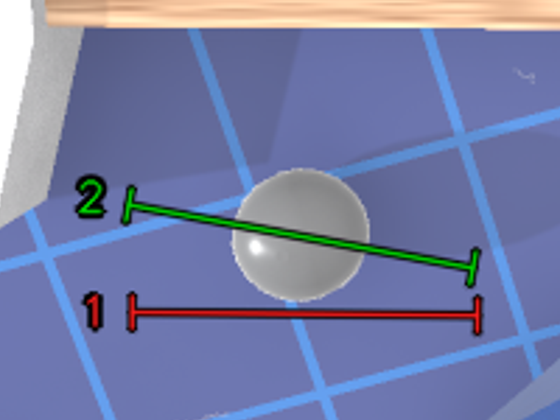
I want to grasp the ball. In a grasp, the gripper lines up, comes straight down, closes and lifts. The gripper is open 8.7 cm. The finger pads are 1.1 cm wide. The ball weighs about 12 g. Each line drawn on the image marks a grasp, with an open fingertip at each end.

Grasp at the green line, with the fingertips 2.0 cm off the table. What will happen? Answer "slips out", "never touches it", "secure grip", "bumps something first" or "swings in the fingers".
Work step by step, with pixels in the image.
Open fingertips: (128, 204) and (472, 268)
Way in: clear.
The fingers overlap it by 1.4 cm from their tips.
Width at the pads: 3.1 cm
Once gripped, the pads press on it about 10° from head-on.
Weight: about 12 g
Center of mass: (301, 234), 0.1 cm horizontally from the middle of where it's gripped
The pads can hold that.
Answer: secure grip
